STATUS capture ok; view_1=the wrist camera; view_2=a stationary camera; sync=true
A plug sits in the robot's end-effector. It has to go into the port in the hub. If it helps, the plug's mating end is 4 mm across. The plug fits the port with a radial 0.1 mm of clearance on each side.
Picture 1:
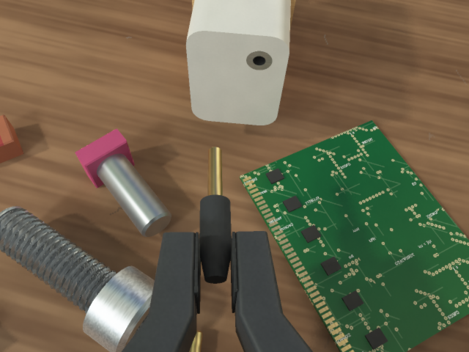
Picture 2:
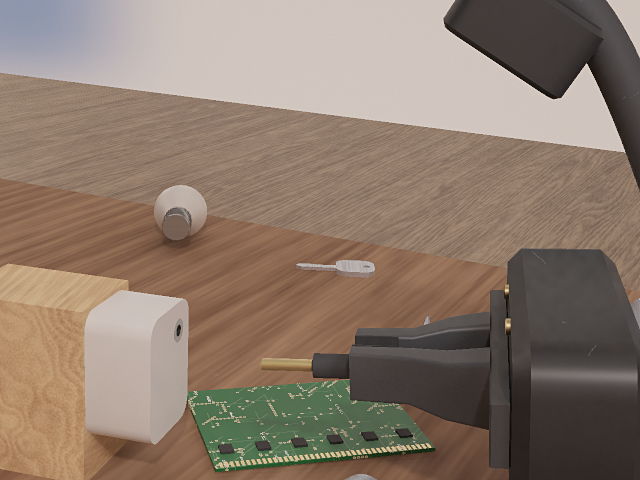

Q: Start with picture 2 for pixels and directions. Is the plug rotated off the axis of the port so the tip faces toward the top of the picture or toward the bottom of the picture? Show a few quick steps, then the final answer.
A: Tip at [260, 363]
20 mm back along its center line: [320, 365]
If it were straight, that would be at [318, 372]
The difference has a component of 7.3 px toward the top of the picture
At about 3.05 px/mm, that's 7.3 / 3.05 = 2.4 mm
Its rear end leans asin(2.4 / 20) = 7° that way, so its tip points toward the bottom of the picture
=> down

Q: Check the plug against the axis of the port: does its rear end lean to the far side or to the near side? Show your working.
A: If it were straight, the plug would be seen about 74° from end-on
It's seen about 78° from end-on
Its rear end leans 78 - 74 = 4° to the far side, so its tip points to the near side
=> far side

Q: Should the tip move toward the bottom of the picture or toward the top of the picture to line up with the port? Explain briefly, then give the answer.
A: Tip at [260, 363], port at [178, 330]
Gap along the axis ≈ 34.1 mm
Pushed straight in, it lands at [166, 349]
Its miss has a component of 20.4 px toward the bottom of the picture
Scale that way ≈ 2.91 px/mm
Offset = 20.4 / 2.91 = 7.0 mm
=> up

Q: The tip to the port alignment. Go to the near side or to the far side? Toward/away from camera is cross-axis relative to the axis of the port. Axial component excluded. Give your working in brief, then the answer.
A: Picture 2: tip at [260, 363], port at [178, 330]
Picture 1: tip at [214, 149], port at [259, 60]
Let g be the gap along the axis, d the offset away from picture 2's camera, and s the offset downward in picture 2
s ≈ 7.0 mm
In picture 2 it looks 28.8 mm out along the axis: 0.94 g + 0.35 d = 28.8
In picture 1 it looks -11.0 mm across the axis (right is positive): 0.91 d - 0.42 s = -11.0
Solving: g = 33.9 mm, d = -8.9 mm
=> far side

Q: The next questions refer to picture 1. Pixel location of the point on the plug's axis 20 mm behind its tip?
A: [215, 209]

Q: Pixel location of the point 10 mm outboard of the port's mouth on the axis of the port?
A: [257, 83]

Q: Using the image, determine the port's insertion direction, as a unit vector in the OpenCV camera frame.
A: [0.09, -0.87, 0.49]

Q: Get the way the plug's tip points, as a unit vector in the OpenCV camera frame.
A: [-0.03, -0.83, 0.56]

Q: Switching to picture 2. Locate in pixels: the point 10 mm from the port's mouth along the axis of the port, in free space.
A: [205, 334]

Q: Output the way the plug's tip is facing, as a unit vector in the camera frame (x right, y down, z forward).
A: [-0.99, -0.01, 0.15]

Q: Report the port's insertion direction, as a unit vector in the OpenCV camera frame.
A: [-0.96, -0.12, 0.24]

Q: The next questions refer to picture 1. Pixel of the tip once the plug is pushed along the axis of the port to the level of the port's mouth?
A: [225, 64]
